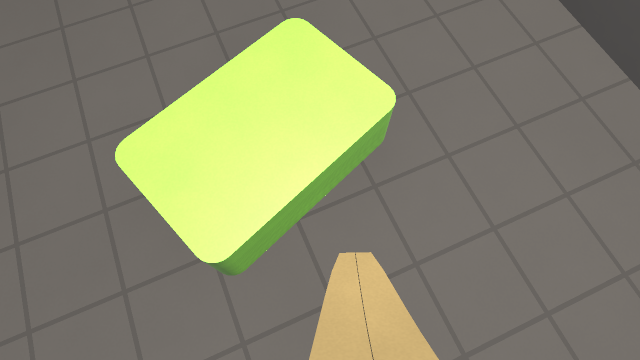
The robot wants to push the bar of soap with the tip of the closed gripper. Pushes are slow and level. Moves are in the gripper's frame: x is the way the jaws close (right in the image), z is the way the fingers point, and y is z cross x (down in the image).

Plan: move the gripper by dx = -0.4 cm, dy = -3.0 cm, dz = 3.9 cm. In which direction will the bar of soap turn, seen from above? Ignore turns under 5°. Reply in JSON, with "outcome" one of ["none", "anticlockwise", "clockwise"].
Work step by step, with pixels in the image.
The push goes from (354, 264) to (336, 127).
In the image, it goes mostly up.
The center of mass is at (264, 141).
The push's line passes right of the center of mass.
Pushing up, right of the center of mass, turns it counterclockwise.
Answer: {"outcome": "anticlockwise"}
